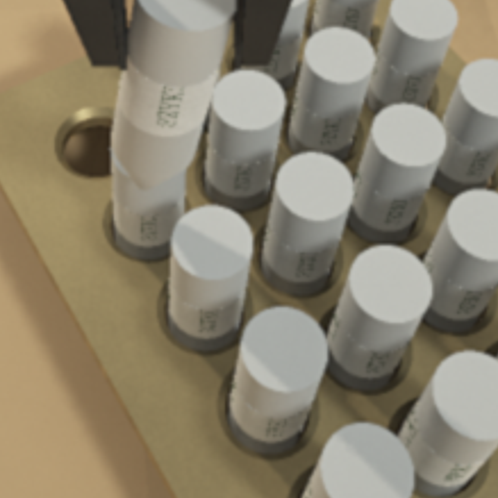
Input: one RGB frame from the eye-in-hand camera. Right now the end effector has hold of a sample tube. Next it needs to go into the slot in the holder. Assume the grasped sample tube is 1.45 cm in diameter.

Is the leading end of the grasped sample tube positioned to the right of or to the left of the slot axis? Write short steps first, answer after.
Lower end at (145, 181), slot at (98, 142)
Gap along the axis ≈ 34.0 mm
Pushed straight in, it lands at (145, 267)
Its miss has a component of 41.9 px right
Scale that way ≈ 4.69 px/mm
Offset = 41.9 / 4.69 = 8.9 mm
Answer: Right
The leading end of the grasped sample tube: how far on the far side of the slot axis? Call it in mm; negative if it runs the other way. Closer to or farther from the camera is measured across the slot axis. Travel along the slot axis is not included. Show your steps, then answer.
Lower end at (145, 181), slot at (98, 142)
Gap along the axis ≈ 34.0 mm
Pushed straight in, it lands at (145, 267)
Its miss has a component of 126.7 px to the near side
Scale that way ≈ 4.11 px/mm
Offset = 126.7 / 4.11 = 30.8 mm
Answer: -30.8
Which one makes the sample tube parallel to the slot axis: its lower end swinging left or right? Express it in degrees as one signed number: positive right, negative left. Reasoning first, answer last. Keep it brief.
Lower end at (145, 181)
30 mm back along its center line: (167, 82)
If it were straight, that would be at (144, 82)
The difference has a component of 22.3 px right
At about 6.41 px/mm, that's 22.3 / 6.41 = 3.5 mm
Its tail end leans asin(3.5 / 30) = 7° that way, so its lower end points left
Answer: 7
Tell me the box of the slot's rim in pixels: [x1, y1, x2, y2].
[61, 112, 134, 173]
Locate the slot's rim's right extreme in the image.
(134, 140)
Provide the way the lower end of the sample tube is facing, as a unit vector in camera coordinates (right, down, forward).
[-0.17, 0.63, 0.76]
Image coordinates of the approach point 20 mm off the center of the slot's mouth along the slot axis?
(94, 90)
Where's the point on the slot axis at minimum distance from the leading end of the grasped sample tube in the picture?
(91, 48)
